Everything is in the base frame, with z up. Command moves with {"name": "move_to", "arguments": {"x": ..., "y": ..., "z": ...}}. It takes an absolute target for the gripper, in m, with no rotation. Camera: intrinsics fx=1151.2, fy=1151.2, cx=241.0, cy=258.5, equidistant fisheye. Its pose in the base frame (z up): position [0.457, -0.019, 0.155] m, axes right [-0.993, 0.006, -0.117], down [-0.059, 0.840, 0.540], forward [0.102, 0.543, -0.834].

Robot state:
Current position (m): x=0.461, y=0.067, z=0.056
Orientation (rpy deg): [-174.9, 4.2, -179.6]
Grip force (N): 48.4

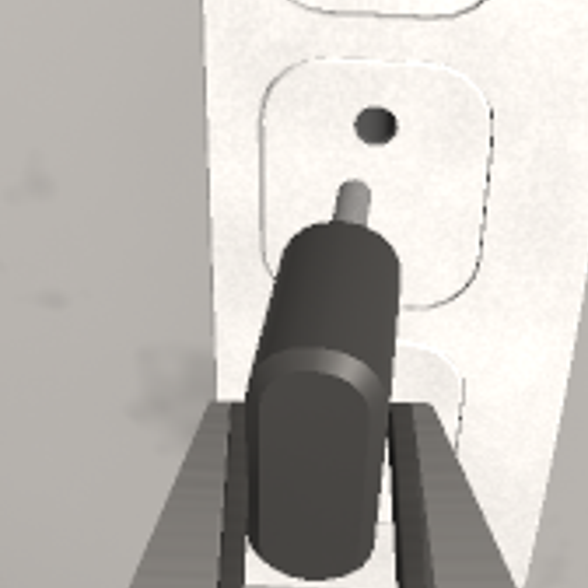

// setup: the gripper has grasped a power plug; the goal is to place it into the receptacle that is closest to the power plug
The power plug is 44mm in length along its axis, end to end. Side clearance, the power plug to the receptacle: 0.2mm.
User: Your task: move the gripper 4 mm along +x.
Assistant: {"name": "move_to", "arguments": {"x": 0.465, "y": 0.067, "z": 0.056}}
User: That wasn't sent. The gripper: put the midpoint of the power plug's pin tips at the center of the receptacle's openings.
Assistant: {"name": "move_to", "arguments": {"x": 0.459, "y": 0.058, "z": 0.054}}
